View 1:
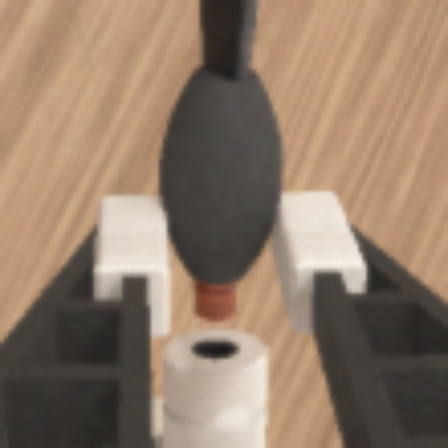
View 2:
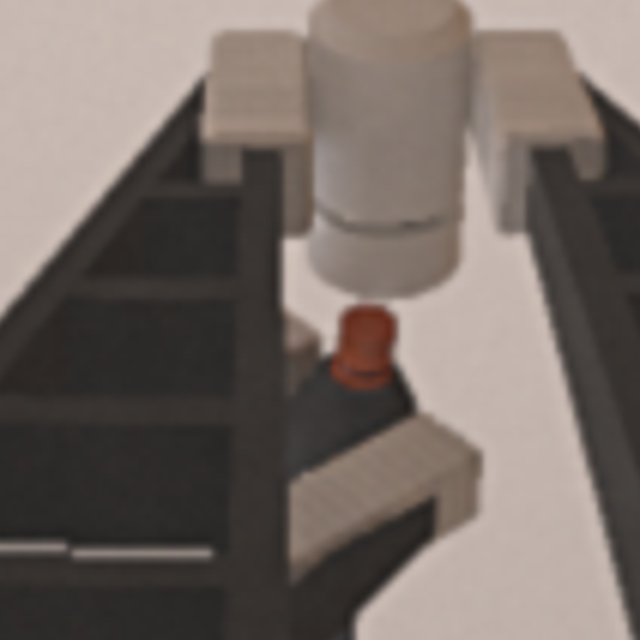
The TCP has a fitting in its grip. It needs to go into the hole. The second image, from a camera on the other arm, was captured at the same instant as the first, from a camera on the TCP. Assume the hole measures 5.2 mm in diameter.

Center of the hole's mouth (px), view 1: x=215, y=349
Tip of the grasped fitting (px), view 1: x=214, y=311
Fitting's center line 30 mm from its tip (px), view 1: x=225, y=71
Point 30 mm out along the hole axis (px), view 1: x=216, y=108
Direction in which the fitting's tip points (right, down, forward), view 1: [-0.01, 0.96, 0.29]
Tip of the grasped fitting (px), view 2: x=369, y=319
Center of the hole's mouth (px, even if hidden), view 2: x=383, y=257
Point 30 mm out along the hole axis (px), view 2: x=372, y=519
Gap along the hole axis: 6 mm
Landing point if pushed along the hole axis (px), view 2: x=371, y=265
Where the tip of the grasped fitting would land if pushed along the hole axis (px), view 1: x=214, y=354
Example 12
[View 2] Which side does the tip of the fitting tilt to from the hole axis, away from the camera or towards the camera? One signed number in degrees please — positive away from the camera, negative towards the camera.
3
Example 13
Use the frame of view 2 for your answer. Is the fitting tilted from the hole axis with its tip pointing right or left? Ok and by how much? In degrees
Right, 6 degrees
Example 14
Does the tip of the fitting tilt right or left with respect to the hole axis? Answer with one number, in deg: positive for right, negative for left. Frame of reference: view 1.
-2
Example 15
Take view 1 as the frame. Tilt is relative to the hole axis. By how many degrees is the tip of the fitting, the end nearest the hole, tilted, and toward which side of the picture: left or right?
2° to the left
